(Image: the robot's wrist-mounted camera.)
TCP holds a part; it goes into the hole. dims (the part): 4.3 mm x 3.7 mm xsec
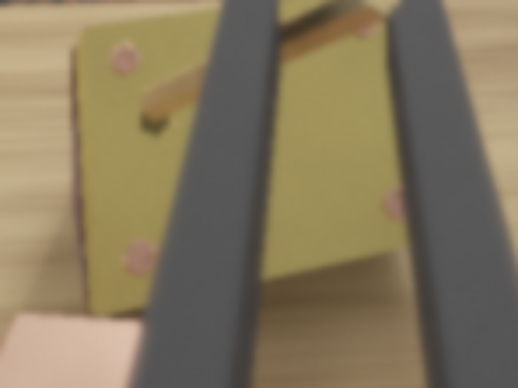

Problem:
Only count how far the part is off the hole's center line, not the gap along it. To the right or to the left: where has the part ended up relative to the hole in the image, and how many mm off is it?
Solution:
To the left, 3 mm
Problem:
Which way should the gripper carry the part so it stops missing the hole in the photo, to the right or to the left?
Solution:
It should carry it to the right.
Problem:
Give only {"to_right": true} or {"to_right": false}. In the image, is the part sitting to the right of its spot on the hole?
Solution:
{"to_right": false}
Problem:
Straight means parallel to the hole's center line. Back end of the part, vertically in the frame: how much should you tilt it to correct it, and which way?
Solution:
4°, down
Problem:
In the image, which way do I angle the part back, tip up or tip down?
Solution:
Tip up
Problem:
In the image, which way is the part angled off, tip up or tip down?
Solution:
Tip down
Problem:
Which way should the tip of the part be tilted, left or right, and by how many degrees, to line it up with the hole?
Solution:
Right, 16 degrees
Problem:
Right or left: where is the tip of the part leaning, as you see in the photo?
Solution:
left
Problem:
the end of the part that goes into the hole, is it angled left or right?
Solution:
left
